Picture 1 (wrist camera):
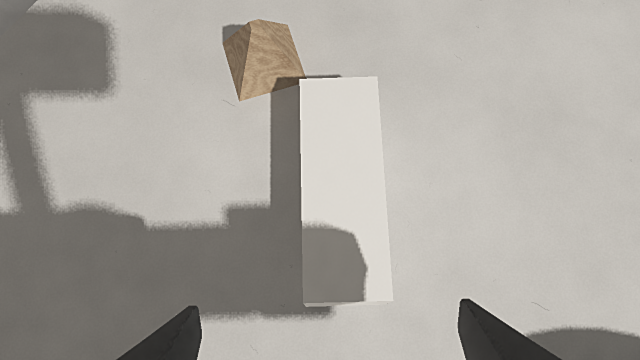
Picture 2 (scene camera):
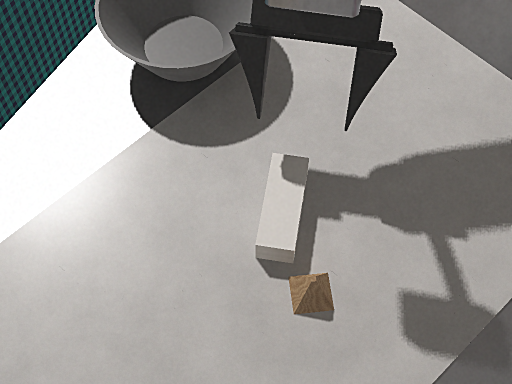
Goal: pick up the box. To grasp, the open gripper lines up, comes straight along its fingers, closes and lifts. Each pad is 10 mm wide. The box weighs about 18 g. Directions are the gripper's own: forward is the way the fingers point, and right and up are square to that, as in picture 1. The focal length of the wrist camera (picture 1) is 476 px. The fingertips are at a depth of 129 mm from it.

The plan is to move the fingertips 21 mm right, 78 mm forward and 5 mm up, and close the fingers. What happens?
It's held firmly, and lifts cleanly.

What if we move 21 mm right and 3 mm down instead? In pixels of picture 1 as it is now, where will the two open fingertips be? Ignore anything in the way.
(278, 325) and (535, 319)

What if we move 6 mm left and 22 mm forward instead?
(198, 275) and (421, 269)

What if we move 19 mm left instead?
(132, 321) and (389, 315)
